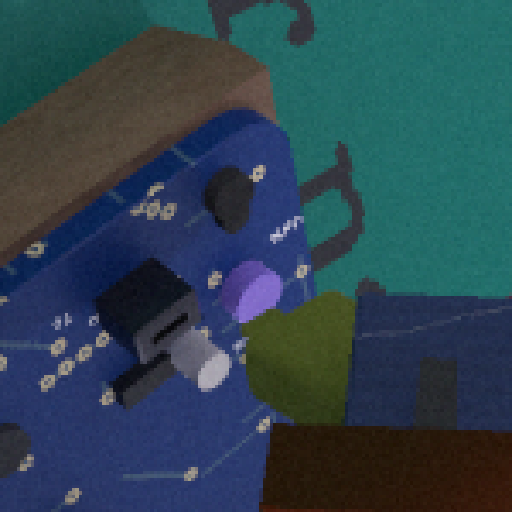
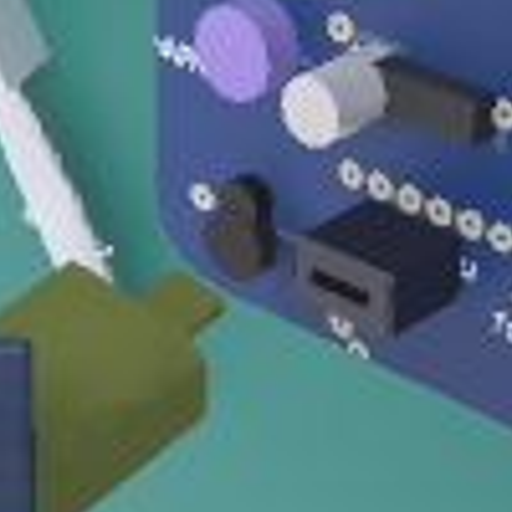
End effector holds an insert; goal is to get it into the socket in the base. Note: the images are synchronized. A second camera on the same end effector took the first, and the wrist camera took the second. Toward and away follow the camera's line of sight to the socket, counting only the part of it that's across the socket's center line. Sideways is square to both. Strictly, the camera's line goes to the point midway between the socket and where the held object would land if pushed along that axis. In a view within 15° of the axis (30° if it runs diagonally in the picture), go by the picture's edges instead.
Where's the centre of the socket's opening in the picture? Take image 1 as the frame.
(170, 328)
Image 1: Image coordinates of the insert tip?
(256, 320)
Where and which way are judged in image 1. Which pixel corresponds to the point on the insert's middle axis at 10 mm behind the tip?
(318, 356)
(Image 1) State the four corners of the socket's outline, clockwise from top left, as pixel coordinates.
(152, 338), (187, 311), (189, 319), (154, 346)
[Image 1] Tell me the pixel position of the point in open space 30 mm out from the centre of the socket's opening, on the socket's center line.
(369, 492)
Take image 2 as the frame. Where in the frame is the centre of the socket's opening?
(339, 289)
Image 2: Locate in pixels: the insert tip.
(202, 288)
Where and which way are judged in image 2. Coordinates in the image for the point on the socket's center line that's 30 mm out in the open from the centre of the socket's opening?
(8, 475)
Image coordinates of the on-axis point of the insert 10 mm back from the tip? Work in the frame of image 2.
(96, 369)
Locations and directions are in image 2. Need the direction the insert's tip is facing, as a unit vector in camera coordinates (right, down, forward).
[0.71, -0.57, 0.41]
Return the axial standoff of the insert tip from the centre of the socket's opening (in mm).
6
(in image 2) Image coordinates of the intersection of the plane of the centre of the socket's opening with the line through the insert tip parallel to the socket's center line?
(262, 255)
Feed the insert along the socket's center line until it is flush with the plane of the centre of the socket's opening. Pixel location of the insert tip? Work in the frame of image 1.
(219, 291)
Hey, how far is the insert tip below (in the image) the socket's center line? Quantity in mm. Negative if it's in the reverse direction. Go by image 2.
-4
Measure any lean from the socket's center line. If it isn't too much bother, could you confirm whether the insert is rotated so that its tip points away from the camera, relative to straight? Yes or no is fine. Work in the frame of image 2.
No
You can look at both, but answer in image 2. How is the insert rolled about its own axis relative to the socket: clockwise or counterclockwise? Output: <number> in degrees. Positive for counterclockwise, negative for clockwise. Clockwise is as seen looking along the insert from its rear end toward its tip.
-9
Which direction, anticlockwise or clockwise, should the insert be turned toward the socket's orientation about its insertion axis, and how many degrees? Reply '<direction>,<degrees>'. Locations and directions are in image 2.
anticlockwise,9
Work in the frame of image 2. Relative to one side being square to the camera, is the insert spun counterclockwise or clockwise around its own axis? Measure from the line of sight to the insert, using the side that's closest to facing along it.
counterclockwise
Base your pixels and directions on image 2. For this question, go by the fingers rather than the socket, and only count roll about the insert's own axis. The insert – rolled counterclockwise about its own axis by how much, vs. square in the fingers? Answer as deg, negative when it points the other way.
0
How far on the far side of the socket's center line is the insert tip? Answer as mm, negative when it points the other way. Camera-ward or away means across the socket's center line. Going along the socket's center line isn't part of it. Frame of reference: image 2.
+5
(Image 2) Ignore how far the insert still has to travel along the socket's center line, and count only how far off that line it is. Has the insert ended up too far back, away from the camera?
Yes
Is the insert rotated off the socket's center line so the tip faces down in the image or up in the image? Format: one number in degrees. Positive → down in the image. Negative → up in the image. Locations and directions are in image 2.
-8
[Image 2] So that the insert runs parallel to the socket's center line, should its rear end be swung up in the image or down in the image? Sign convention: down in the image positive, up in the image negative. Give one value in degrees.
-8
